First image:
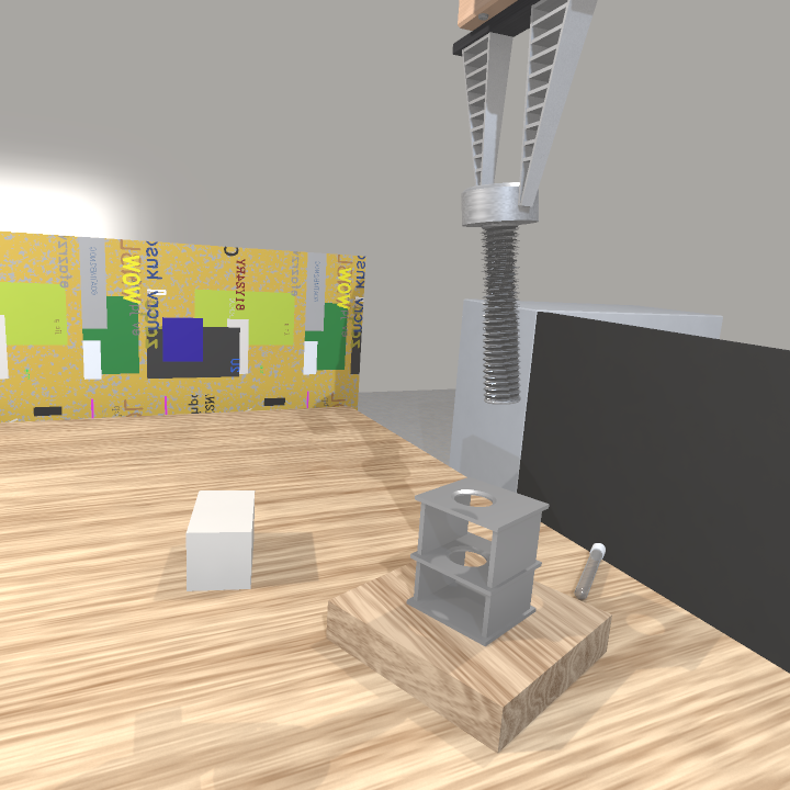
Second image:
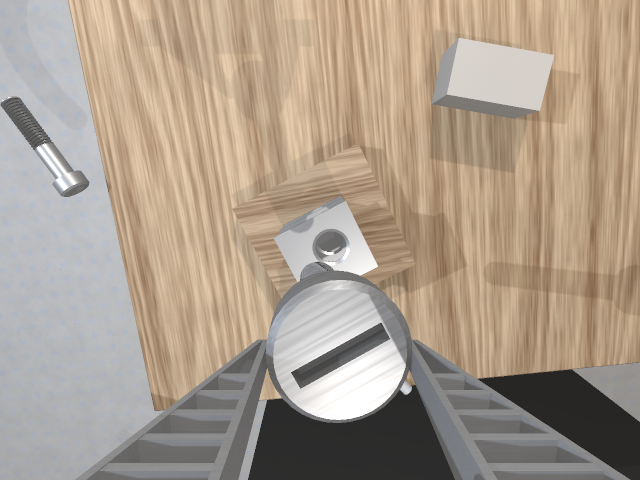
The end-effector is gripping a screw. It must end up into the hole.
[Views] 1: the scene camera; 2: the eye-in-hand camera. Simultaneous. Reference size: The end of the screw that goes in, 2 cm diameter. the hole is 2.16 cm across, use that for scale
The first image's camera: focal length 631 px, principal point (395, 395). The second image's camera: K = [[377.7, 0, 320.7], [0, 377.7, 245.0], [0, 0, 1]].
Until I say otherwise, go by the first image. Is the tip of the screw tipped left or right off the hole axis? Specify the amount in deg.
right, 6°
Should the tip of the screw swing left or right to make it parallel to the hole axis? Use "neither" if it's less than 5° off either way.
left
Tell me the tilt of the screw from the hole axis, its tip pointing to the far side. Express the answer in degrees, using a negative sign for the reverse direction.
0
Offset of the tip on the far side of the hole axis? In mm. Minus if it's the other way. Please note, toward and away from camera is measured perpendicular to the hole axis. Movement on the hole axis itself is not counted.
-4
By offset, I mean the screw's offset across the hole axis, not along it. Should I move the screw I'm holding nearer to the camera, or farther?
I should move it farther.
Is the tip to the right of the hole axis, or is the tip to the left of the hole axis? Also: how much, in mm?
right, 10 mm
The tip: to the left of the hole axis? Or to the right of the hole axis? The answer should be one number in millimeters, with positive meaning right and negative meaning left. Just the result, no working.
10
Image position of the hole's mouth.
(473, 498)
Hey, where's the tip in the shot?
(502, 401)
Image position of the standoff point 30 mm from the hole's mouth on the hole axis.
(478, 446)
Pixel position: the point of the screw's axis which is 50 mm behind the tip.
(500, 305)
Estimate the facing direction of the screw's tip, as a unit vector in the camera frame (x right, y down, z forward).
[0.04, 0.98, 0.19]
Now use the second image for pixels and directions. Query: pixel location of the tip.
(317, 279)
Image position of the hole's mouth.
(331, 247)
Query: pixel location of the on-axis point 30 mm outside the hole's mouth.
(332, 256)
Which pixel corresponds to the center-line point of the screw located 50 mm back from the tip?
(324, 301)
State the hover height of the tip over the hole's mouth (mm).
57 mm
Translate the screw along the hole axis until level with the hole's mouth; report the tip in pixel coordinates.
(318, 256)
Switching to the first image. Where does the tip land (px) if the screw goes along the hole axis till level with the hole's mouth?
(491, 503)
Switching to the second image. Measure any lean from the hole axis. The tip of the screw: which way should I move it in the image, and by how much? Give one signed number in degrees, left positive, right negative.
-4°
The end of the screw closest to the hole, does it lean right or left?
It leans left.
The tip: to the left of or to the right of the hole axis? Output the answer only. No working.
left
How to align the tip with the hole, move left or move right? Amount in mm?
right, 9 mm
